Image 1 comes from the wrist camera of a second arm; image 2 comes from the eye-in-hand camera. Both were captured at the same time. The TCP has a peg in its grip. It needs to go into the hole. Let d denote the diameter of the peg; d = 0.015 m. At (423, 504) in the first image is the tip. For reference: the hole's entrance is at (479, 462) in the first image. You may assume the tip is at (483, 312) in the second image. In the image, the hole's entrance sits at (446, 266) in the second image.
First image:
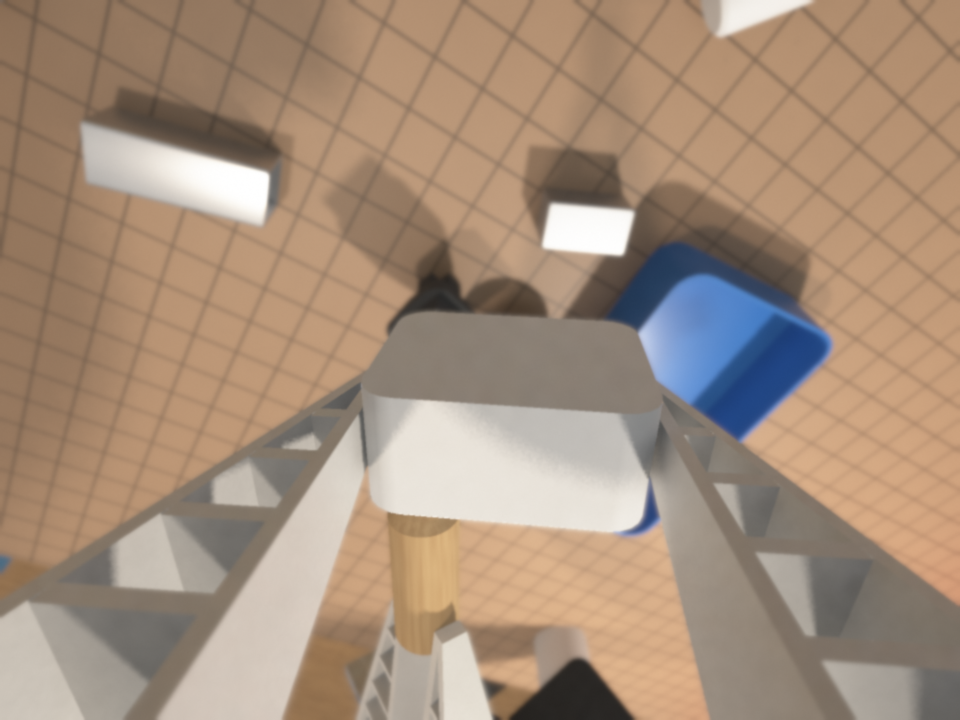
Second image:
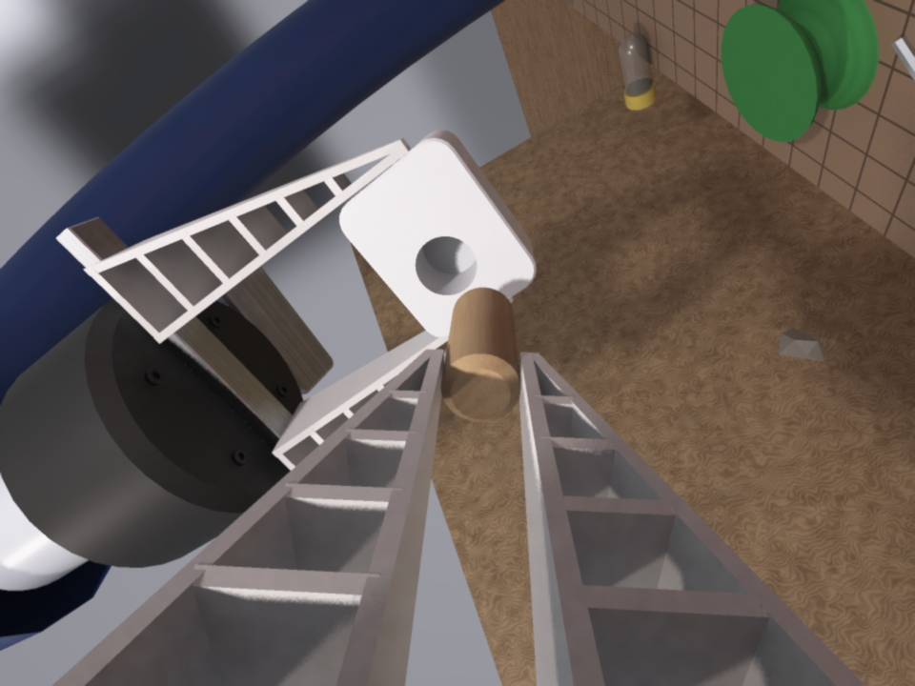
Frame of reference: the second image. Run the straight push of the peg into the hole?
Not yet. Move the peg 11 mm left and 6 mm to the near side. Then slide it straight in.
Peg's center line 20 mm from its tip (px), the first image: (425, 576)
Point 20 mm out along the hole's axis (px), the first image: (477, 544)
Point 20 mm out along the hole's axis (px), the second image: (439, 294)
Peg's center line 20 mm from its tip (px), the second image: (481, 350)
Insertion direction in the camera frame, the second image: [0.06, -0.45, 0.89]
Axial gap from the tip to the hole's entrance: 14 mm
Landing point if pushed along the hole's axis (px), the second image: (483, 291)
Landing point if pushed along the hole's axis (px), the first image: (421, 446)
